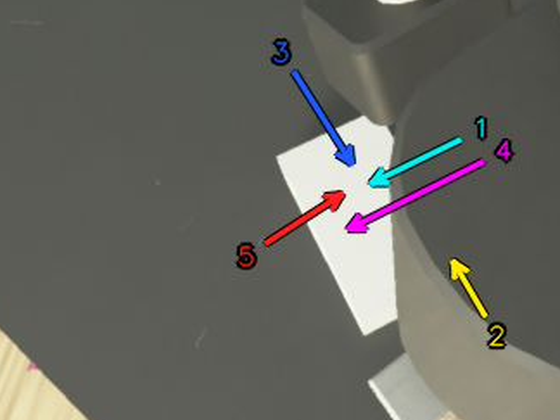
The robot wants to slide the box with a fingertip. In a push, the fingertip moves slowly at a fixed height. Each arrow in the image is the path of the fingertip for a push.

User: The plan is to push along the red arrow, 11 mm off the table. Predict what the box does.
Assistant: It slides, and turns clockwise by about 25° (seen from above).
